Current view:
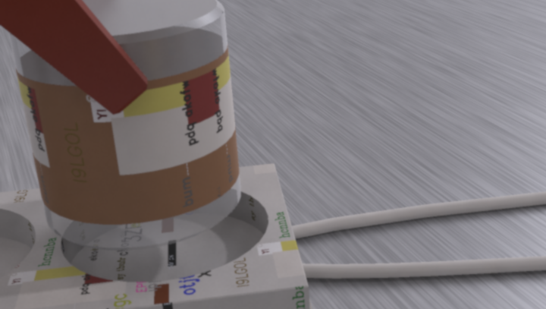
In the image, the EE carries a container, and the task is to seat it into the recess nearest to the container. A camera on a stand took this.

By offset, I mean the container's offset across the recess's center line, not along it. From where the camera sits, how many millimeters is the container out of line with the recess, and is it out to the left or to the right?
5.6 mm, to the left

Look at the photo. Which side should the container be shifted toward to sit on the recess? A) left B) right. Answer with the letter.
B

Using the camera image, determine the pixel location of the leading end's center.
(146, 205)

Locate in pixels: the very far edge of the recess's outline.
(159, 185)

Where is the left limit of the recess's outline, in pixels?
(61, 243)

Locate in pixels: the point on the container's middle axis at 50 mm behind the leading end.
(125, 60)

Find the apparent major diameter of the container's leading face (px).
183 px

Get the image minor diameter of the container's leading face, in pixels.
78 px

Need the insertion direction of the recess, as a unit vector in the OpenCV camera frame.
[0.04, 0.91, 0.41]

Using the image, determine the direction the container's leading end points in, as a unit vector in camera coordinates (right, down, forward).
[0.04, 0.91, 0.41]

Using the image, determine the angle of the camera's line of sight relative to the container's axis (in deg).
64°

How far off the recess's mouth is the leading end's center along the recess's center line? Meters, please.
0.0090 m

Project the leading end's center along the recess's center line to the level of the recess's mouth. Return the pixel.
(149, 229)
